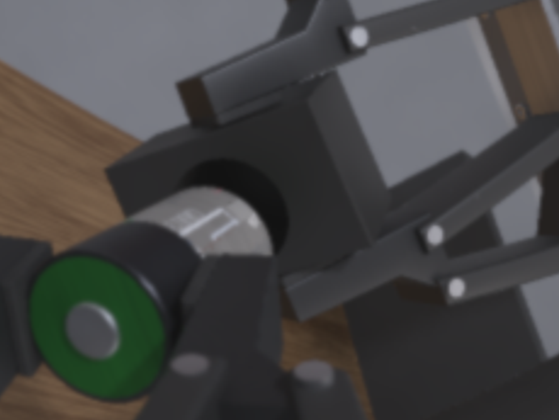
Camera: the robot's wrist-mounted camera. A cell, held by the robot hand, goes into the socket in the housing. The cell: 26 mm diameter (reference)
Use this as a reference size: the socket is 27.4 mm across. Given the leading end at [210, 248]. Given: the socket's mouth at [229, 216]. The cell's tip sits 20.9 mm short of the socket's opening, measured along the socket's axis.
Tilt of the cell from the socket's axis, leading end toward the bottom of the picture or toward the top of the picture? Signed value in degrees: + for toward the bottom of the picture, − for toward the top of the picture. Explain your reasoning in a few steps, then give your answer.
Leading end at [210, 248]
50 mm back along its center line: [94, 329]
If it were straight, that would be at [119, 358]
The difference has a component of 24.5 px toward the top of the picture
At about 5.69 px/mm, that's 24.5 / 5.69 = 4.3 mm
Its rear end leans asin(4.3 / 50) = 5° that way, so its leading end points toward the bottom of the picture
Final answer: 5
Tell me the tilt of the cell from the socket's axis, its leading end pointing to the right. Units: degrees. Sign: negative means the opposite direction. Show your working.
Leading end at [210, 248]
50 mm back along its center line: [94, 329]
If it were straight, that would be at [119, 358]
The difference has a component of 23.0 px to the left
At about 6.05 px/mm, that's 23.0 / 6.05 = 3.8 mm
Its rear end leans asin(3.8 / 50) = 4° that way, so its leading end points to the right
Final answer: 4
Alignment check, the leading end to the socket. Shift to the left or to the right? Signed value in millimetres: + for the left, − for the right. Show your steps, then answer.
Leading end at [210, 248], socket at [229, 216]
Gap along the axis ≈ 20.9 mm
Pushed straight in, it lands at [237, 216]
Its miss has a component of 8.8 px to the right
Scale that way ≈ 4.34 px/mm
Offset = 8.8 / 4.34 = 2.0 mm
Final answer: 2.0
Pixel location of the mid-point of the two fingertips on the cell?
[133, 293]
